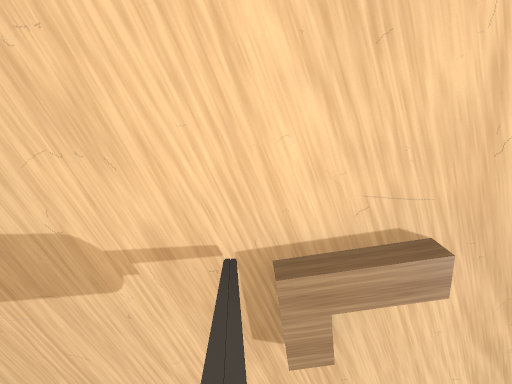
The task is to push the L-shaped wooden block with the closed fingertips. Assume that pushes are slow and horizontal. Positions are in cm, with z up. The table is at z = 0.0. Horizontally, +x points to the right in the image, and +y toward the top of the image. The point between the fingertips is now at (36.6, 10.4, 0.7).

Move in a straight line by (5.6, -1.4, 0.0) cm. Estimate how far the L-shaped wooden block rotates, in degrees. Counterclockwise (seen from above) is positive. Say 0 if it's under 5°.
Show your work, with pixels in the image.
The push goes from (230, 261) to (333, 281).
In the image, it goes mostly right.
The center of mass is at (341, 295).
The push's line passes above the center of mass.
Pushing right, above the center of mass, turns it clockwise.
Answer: -8
